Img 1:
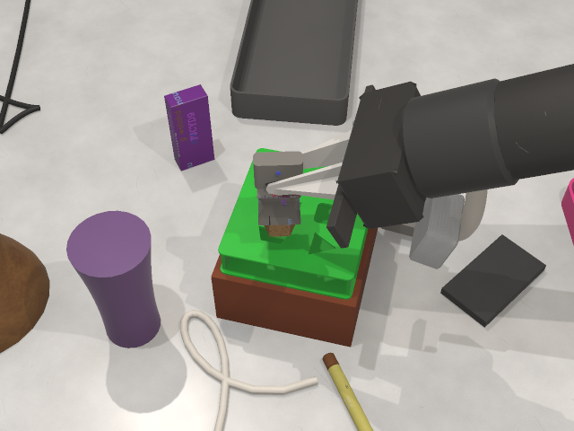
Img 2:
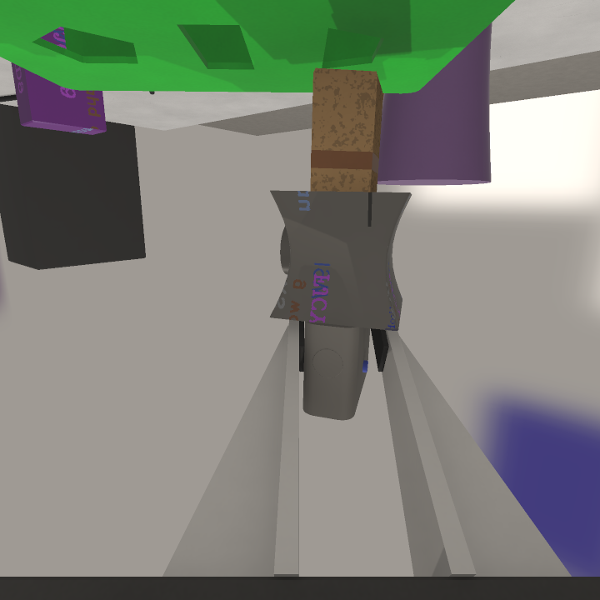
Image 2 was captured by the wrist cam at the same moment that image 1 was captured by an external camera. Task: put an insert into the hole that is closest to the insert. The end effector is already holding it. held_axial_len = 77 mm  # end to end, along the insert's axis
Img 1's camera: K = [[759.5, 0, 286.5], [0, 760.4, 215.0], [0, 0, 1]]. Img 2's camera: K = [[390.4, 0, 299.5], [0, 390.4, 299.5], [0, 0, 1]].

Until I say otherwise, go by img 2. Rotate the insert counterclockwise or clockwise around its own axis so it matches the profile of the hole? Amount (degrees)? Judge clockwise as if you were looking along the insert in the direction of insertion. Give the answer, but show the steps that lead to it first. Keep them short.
Across its tip, its midline runs from (328, 84) to (379, 81)
Matched to the hole, that would run from (327, 82) to (379, 83)
So it's rolled about 16° counterclockwise
Final answer: 16 deg clockwise
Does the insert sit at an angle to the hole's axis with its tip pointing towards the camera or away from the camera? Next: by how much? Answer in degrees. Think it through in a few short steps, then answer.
Tip at (353, 82)
50 mm back along its center line: (343, 293)
If it were straight, that would be at (345, 293)
The difference has a component of 0.3 px away from the camera
At about 0.85 px/mm, that's 0.3 / 0.85 = 0.4 mm
Its rear end leans asin(0.4 / 50) = 0° that way
Final answer: 0 deg
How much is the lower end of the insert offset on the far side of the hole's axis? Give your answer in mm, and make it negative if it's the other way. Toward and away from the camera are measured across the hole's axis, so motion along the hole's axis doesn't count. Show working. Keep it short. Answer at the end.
Img 2: tip at (353, 82), hole at (351, 51)
Img 1: tip at (279, 230), hole at (272, 235)
Let g be the gap along the axis, d the offset away from img 2's camera, and s the offset to the right in img 2
s ≈ 0.8 mm
In img 2 it looks 6.1 mm out along the axis: 0.95 g + 0.32 d = 6.1
In img 1 it looks 5.4 mm across the axis (right is positive): -0.99 d - 0.17 s = 5.4
Solving: g = 8.3 mm, d = -5.6 mm
Final answer: -5.6
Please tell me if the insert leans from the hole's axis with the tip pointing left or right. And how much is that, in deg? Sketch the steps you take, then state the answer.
Tip at (353, 82)
50 mm back along its center line: (343, 293)
If it were straight, that would be at (345, 293)
The difference has a component of 2.2 px left
At about 3.83 px/mm, that's 2.2 / 3.83 = 0.6 mm
Its rear end leans asin(0.6 / 50) = 1° that way, so its tip points right
Final answer: 1 deg right
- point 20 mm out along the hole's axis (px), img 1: (272, 218)
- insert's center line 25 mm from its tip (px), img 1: (279, 208)
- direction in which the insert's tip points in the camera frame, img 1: [0.01, 0.65, 0.76]
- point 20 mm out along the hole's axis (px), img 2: (347, 140)
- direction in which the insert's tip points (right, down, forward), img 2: [0.02, -0.97, -0.25]
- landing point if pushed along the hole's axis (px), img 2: (354, 42)
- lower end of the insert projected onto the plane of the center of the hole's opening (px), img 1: (279, 237)
